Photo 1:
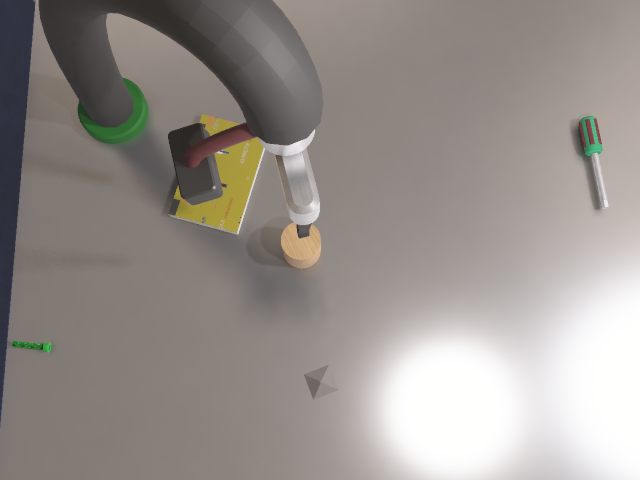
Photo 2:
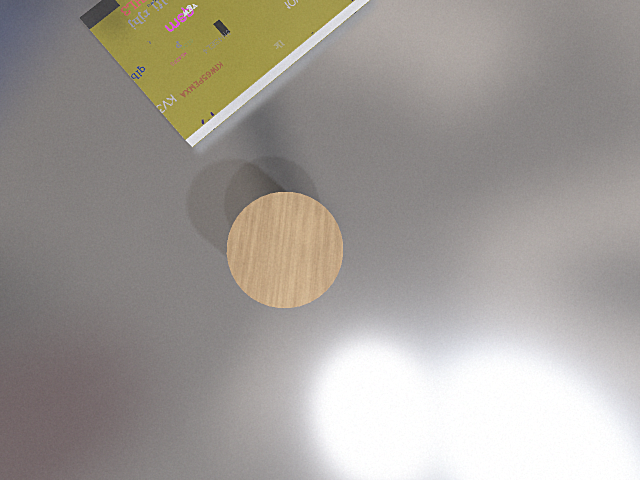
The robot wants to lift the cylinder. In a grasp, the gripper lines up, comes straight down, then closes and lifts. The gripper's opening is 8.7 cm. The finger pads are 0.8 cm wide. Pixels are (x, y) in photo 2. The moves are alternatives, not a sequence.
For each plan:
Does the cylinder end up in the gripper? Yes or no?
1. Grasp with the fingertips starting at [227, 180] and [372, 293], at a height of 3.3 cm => Yes
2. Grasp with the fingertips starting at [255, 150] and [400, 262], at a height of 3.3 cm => No
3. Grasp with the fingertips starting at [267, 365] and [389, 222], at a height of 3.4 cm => No
